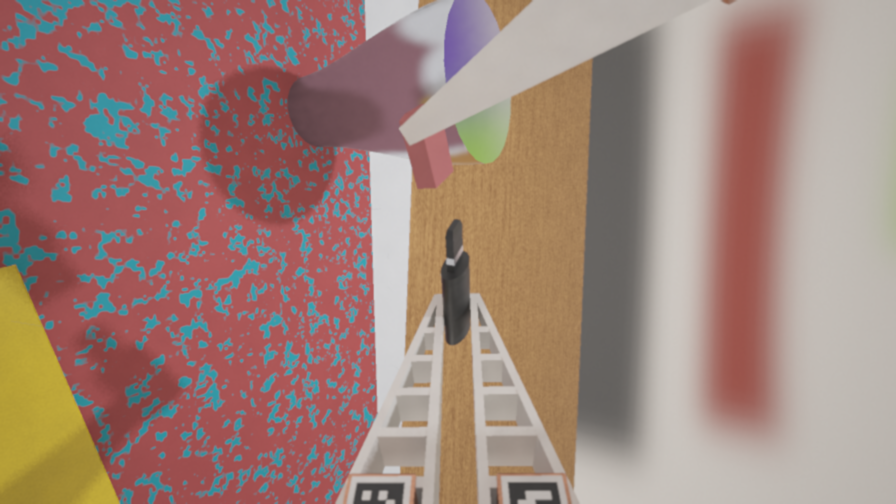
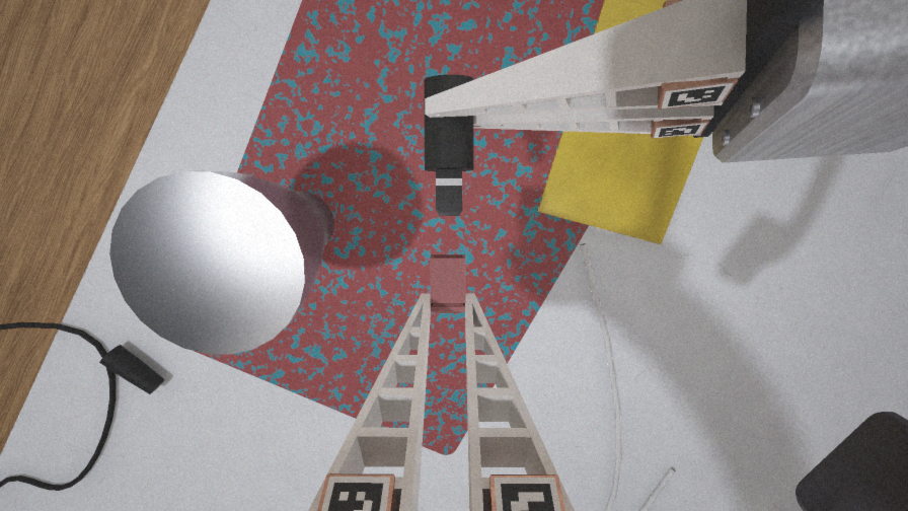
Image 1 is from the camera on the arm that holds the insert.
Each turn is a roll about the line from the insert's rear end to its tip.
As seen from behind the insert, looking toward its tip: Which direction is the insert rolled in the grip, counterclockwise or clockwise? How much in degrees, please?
19° counterclockwise
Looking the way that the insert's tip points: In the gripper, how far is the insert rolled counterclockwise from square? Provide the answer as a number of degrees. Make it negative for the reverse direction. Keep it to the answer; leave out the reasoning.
19
